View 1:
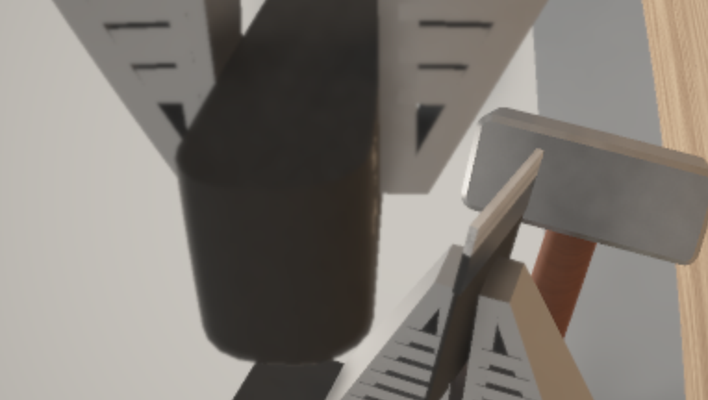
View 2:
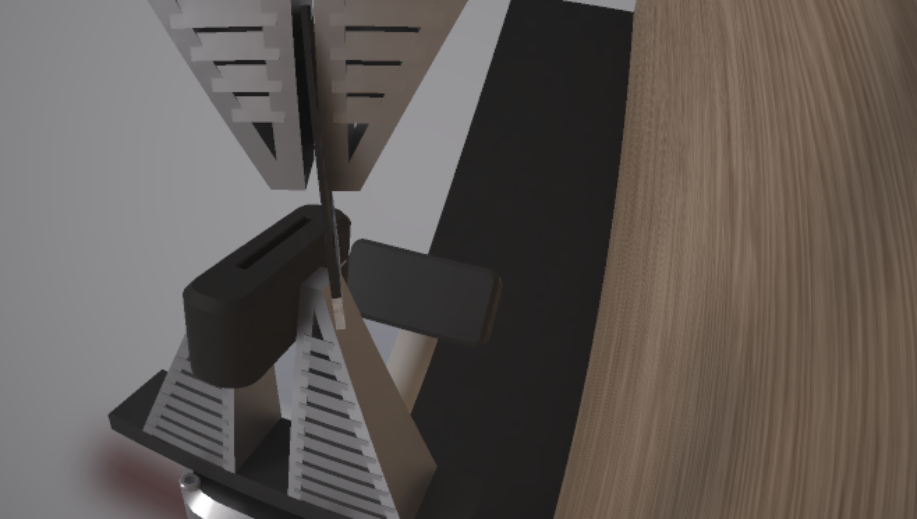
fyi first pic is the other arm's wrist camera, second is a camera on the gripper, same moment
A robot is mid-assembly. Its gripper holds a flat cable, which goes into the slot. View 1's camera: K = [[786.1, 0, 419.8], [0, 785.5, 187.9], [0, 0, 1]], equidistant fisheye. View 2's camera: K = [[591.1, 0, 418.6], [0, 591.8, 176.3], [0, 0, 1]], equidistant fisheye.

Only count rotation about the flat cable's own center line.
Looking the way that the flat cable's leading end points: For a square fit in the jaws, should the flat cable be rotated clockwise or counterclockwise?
clockwise
